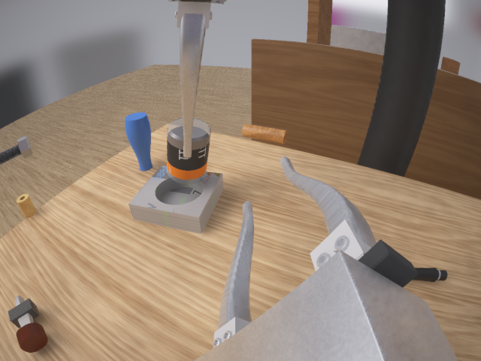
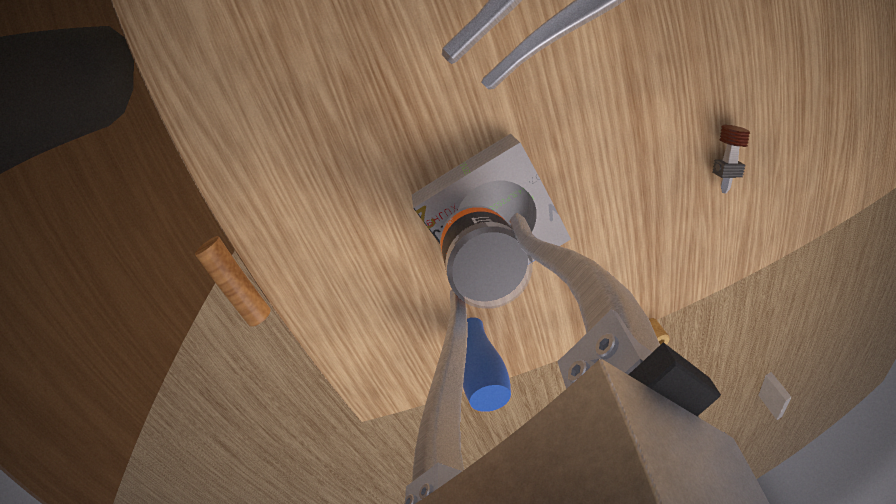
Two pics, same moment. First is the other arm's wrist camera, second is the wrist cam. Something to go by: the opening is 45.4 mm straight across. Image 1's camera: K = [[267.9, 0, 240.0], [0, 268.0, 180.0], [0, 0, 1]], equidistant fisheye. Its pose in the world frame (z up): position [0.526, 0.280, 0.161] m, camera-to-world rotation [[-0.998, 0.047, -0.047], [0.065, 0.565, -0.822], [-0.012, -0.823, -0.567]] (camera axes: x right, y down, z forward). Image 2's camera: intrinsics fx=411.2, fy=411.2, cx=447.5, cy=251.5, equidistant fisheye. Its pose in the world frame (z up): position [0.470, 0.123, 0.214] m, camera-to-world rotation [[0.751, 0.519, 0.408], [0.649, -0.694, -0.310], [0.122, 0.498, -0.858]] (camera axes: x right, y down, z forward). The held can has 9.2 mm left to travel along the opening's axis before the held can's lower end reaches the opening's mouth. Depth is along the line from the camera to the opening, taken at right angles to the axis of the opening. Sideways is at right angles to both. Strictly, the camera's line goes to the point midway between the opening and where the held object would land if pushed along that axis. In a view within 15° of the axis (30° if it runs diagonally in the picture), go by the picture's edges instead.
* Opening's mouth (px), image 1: [179, 189]
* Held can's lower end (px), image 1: [186, 172]
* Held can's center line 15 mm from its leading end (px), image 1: [187, 159]
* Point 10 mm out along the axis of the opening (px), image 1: [177, 180]
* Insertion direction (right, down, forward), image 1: [0.01, 0.82, 0.57]
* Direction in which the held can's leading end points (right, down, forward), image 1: [-0.17, 0.73, 0.66]
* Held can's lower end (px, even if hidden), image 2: [474, 238]
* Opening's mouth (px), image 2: [496, 219]
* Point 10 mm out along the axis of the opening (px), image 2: [501, 228]
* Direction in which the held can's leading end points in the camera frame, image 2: [-0.08, -0.30, 0.95]
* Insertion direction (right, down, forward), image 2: [-0.12, -0.50, 0.86]
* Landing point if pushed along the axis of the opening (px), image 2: [471, 230]
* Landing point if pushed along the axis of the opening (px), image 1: [187, 180]

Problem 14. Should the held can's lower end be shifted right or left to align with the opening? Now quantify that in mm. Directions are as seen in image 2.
Right, 15 mm

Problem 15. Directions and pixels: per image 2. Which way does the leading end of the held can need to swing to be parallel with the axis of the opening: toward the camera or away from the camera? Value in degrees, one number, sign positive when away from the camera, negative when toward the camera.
-13

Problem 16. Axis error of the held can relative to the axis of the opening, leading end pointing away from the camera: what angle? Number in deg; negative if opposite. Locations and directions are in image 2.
13
